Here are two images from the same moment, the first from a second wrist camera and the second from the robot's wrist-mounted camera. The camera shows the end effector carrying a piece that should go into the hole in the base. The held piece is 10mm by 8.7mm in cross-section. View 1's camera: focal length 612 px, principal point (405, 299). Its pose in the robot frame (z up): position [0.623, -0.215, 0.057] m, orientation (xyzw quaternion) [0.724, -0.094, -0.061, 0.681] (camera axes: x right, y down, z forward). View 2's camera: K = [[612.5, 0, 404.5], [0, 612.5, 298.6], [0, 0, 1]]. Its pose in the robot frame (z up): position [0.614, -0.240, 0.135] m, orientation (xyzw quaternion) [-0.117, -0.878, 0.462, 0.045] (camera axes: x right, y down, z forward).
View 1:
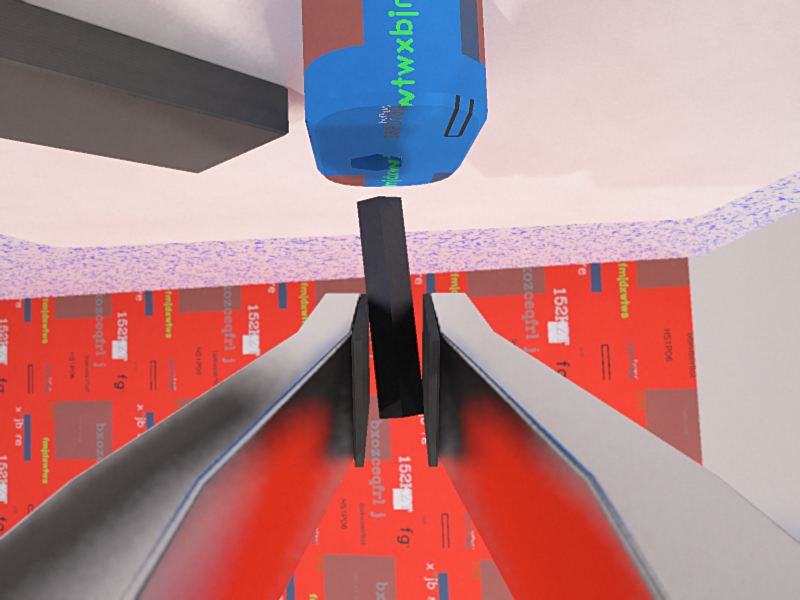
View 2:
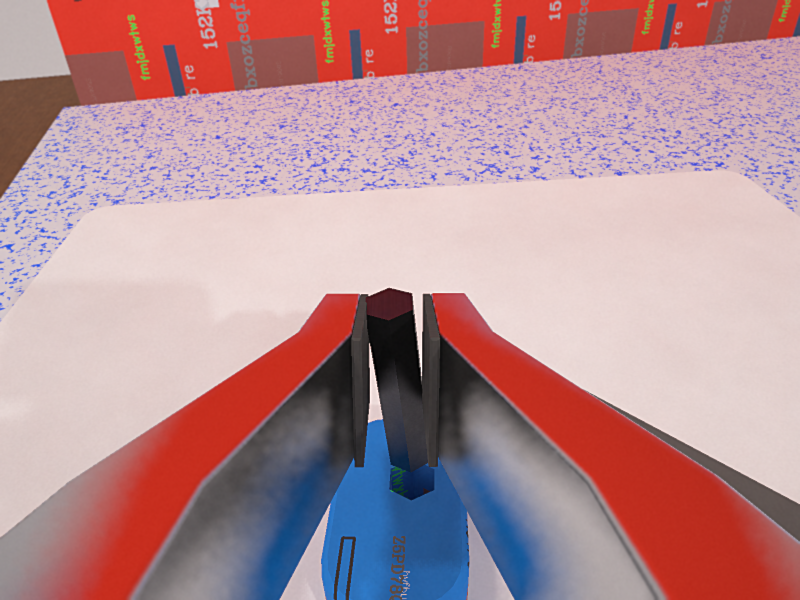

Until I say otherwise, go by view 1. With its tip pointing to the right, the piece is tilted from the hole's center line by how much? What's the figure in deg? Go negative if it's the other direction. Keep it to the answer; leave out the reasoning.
-4

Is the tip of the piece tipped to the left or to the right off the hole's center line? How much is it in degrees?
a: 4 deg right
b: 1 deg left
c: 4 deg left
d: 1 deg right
c

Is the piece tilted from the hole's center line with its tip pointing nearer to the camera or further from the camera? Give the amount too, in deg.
1 deg further

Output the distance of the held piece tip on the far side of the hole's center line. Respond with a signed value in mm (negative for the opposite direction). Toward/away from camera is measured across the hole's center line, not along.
0.6

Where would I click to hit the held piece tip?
(379, 202)

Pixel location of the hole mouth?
(376, 162)

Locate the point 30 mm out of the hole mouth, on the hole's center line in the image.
(382, 315)

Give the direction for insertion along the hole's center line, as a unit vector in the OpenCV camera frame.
[-0.04, -1.00, 0.07]

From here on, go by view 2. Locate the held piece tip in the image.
(410, 454)

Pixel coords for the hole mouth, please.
(412, 479)

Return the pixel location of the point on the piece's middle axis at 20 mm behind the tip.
(401, 388)

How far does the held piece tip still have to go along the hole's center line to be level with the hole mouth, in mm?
7.7 mm

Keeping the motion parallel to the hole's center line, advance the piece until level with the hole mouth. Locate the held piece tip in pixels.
(411, 477)

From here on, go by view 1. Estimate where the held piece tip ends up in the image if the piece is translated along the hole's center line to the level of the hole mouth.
(377, 163)

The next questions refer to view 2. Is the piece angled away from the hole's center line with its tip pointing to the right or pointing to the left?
Right

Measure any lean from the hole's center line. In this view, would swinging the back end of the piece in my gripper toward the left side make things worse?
Yes
